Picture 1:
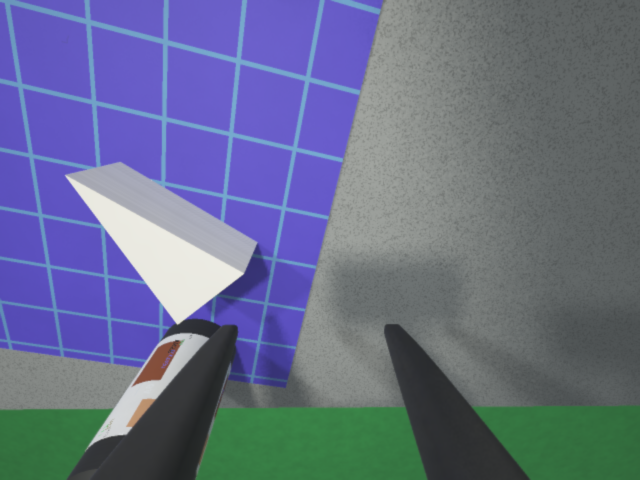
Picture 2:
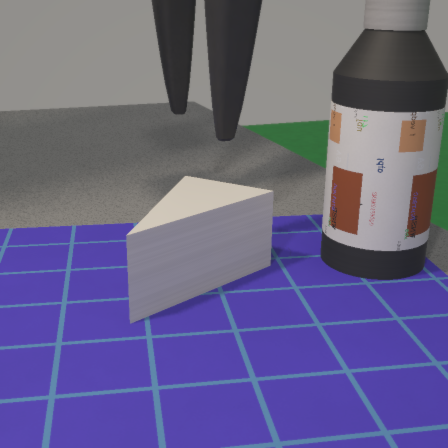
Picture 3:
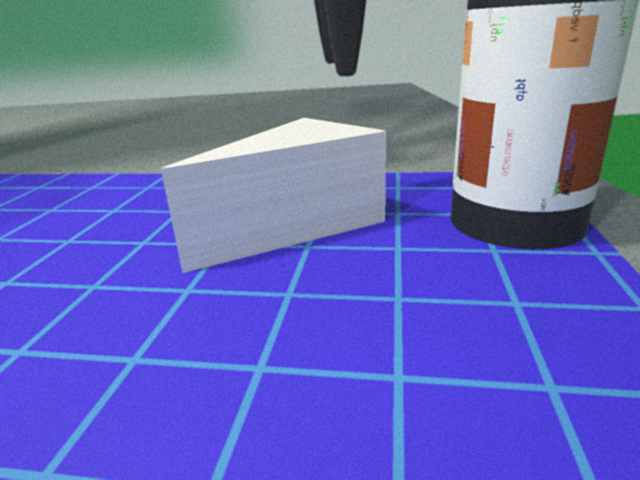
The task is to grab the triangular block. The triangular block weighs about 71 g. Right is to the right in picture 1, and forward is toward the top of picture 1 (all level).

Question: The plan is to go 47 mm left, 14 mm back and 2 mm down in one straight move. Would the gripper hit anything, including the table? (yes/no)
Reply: no
